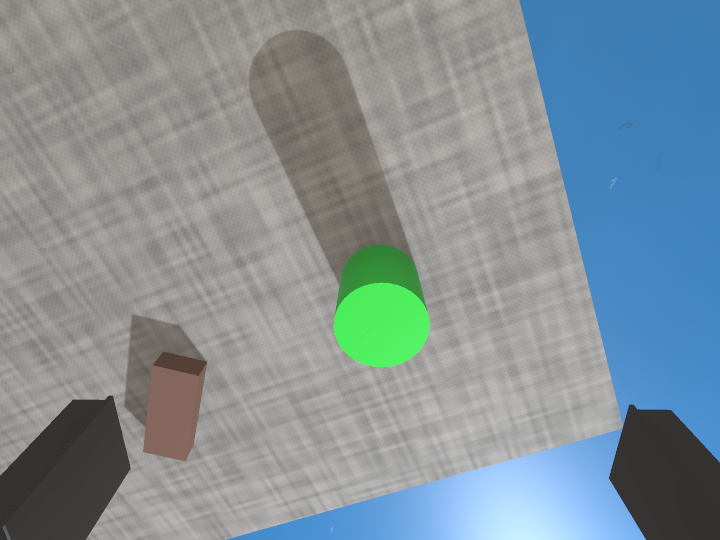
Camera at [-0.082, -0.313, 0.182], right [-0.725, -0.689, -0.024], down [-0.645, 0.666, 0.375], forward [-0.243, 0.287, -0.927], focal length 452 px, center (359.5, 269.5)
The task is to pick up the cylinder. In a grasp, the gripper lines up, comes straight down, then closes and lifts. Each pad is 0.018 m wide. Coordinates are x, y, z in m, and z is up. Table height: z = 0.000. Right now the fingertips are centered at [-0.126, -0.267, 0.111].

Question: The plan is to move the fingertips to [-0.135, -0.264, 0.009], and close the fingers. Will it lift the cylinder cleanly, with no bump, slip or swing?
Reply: Yes.
